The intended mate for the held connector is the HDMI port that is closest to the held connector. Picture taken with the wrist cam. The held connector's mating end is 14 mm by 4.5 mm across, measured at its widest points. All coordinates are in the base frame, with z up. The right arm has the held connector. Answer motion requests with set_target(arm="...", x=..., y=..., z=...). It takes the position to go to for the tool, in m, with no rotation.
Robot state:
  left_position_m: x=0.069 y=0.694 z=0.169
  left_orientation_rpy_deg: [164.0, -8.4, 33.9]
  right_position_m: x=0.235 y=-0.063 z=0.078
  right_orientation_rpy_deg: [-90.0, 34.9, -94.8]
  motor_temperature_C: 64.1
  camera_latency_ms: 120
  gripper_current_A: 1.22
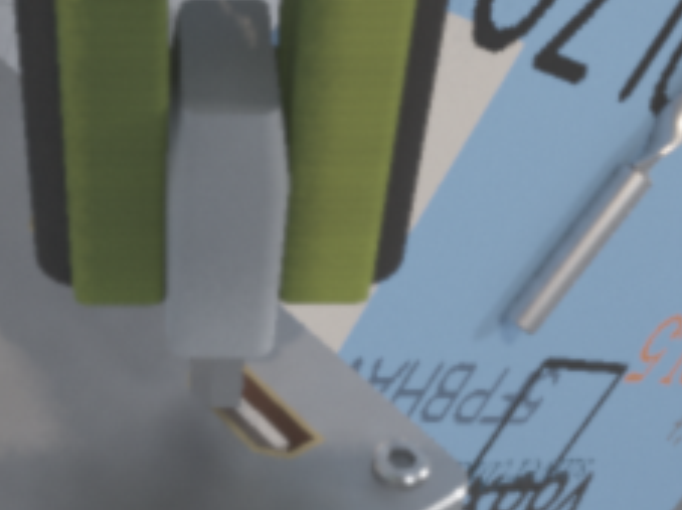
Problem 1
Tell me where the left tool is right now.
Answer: x=0.069 y=0.694 z=0.169

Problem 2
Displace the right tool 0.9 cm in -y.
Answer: set_target(arm="right", x=0.235, y=-0.072, z=0.078)

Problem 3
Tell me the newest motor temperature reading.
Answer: 64.1 C
